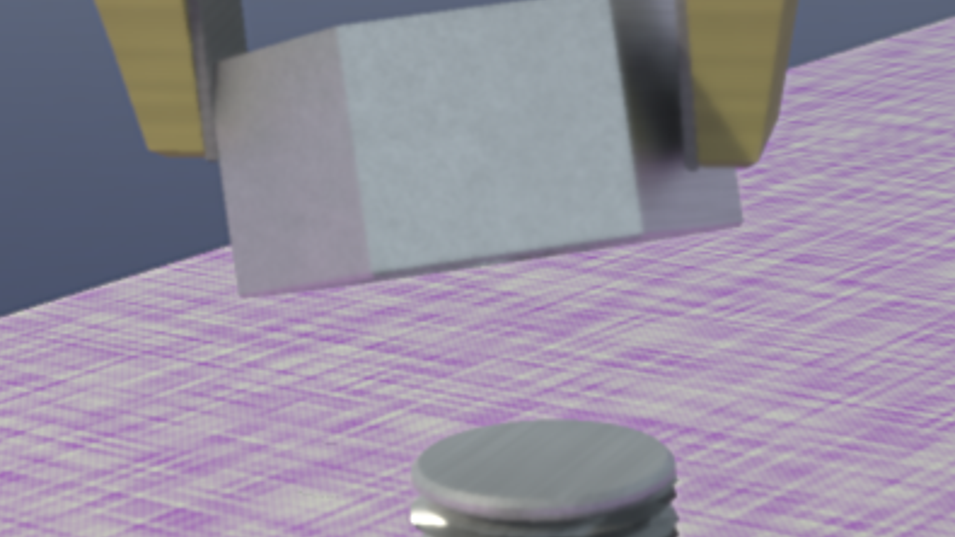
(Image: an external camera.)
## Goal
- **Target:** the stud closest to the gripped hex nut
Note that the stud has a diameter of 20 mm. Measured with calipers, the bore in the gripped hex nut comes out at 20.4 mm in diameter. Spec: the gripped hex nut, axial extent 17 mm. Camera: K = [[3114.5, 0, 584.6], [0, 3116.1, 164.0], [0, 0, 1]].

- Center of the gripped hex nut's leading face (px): (493, 262)
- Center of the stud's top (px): (542, 457)
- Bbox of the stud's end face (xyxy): [418, 419, 667, 498]
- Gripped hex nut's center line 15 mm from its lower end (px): (464, 57)
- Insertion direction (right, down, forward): [0.03, 0.97, 0.22]
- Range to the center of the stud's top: 22.7 cm
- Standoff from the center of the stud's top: 13.9 mm
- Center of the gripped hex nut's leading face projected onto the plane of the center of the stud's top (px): (501, 445)
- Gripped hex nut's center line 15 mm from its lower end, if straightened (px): (485, 59)
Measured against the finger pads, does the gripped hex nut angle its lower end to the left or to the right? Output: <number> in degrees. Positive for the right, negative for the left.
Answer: 10
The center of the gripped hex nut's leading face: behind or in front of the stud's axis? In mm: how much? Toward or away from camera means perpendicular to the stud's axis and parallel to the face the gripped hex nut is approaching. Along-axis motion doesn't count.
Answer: Behind, 3.2 mm
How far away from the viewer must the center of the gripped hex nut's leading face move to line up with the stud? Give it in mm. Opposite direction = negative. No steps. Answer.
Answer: -3.2
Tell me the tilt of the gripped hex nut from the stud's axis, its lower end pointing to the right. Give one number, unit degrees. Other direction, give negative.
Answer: 6
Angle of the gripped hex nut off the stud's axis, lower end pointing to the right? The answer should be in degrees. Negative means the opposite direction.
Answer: 6
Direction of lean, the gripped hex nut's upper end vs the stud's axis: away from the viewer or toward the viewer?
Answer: Away
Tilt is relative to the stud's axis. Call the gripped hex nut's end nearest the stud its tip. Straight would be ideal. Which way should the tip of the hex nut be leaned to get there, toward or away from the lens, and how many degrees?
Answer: Away from the lens, 15°
